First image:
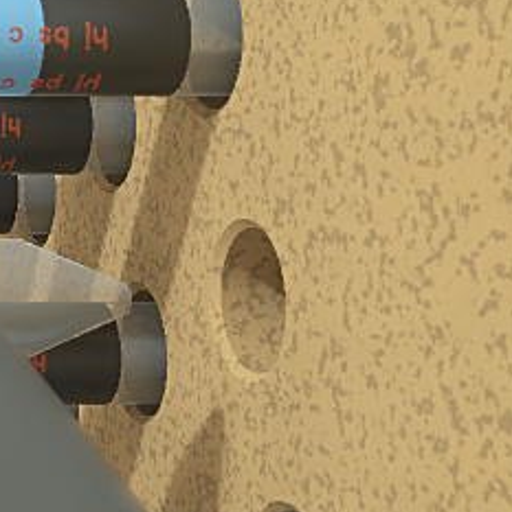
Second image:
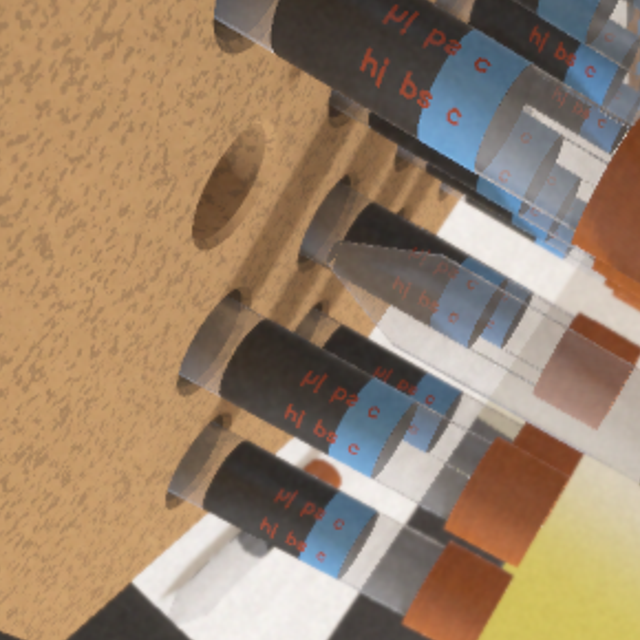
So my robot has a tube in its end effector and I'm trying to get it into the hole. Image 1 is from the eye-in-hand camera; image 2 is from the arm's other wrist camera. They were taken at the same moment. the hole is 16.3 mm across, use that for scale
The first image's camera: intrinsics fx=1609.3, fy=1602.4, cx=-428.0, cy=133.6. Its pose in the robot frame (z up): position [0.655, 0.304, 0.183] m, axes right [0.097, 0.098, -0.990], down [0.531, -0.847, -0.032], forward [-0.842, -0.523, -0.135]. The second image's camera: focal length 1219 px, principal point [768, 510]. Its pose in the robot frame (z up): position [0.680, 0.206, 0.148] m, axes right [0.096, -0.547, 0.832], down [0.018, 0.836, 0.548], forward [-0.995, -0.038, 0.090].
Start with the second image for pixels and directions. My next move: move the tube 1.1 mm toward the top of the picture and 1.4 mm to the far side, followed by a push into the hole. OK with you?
Yes. It's already straight, so go ahead.
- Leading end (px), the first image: [125, 298]
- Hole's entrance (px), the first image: [245, 300]
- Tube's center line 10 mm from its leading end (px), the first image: [36, 299]
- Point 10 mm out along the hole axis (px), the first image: [157, 300]
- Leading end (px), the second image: [333, 252]
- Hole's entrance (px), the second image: [236, 186]
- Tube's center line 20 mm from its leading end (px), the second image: [476, 333]
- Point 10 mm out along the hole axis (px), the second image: [309, 228]
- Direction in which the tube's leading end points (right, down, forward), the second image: [-0.86, -0.49, -0.14]
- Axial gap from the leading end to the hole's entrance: 14.3 mm
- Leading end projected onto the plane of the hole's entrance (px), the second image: [228, 192]
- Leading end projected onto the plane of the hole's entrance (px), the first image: [252, 298]
